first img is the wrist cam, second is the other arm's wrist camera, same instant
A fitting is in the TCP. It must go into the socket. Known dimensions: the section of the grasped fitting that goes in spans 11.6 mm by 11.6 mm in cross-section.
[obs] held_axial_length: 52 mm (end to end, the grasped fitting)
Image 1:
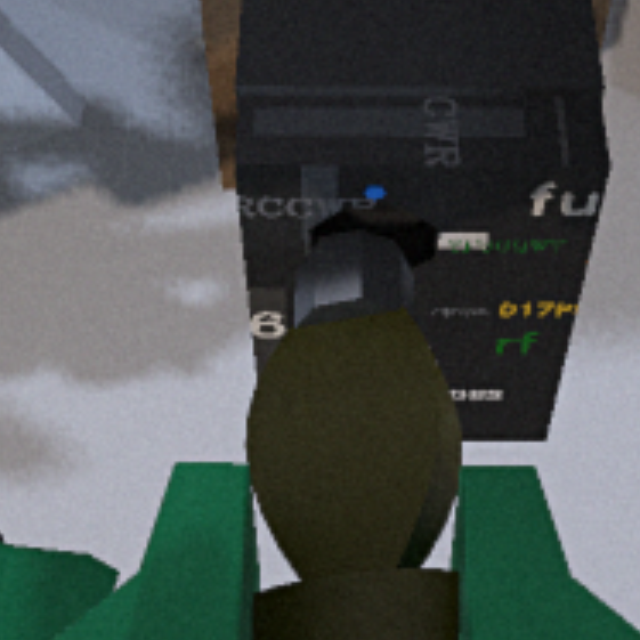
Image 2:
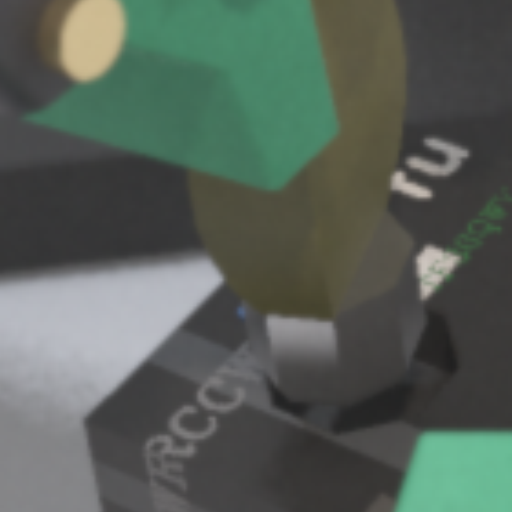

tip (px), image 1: (354, 260)
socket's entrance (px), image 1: (373, 244)
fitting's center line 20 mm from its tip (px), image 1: (354, 427)
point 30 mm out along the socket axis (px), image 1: (375, 509)
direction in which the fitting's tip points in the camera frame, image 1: [0.01, -0.73, 0.68]
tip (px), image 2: (342, 354)
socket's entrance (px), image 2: (361, 357)
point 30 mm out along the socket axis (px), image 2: (321, 27)
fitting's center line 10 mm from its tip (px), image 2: (323, 247)
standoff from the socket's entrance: 2.0 mm
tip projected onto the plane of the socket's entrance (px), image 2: (344, 375)
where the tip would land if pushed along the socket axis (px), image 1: (355, 244)

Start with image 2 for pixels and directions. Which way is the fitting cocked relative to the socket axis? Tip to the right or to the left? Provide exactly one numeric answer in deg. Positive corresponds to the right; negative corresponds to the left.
1.8

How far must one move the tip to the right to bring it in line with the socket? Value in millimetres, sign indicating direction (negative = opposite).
1.3

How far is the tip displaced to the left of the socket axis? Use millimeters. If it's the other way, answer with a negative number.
1.3

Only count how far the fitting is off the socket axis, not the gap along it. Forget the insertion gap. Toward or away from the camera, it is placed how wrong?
Too much toward the camera

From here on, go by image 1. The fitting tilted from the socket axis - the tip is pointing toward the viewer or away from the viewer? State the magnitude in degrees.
2.5° away

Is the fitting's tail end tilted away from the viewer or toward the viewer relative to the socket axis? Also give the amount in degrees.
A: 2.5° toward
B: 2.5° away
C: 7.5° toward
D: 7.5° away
A
